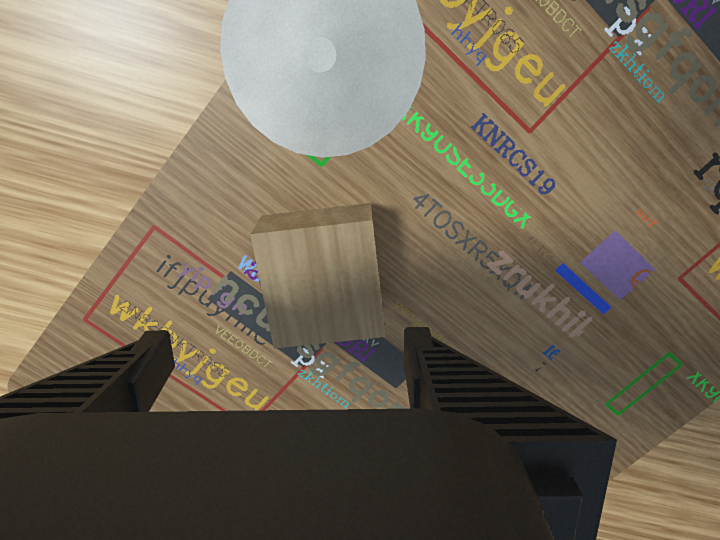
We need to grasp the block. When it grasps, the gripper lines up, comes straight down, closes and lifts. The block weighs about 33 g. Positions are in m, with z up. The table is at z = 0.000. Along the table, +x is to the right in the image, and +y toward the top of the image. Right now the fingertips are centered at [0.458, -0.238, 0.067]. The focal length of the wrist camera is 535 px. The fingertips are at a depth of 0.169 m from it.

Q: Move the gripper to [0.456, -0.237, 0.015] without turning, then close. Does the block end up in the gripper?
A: Yes.

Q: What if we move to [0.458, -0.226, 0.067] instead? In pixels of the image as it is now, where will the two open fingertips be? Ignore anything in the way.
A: [167, 313] and [404, 310]

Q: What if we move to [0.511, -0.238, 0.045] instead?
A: [344, 316] and [549, 313]

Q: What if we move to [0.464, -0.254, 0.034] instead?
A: [222, 341] and [412, 339]

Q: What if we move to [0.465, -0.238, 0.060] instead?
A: [203, 338] and [425, 335]

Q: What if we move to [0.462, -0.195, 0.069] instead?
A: [167, 218] and [425, 215]

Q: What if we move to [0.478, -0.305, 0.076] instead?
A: [249, 530] and [458, 527]

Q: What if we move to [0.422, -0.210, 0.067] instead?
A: [39, 265] and [285, 262]
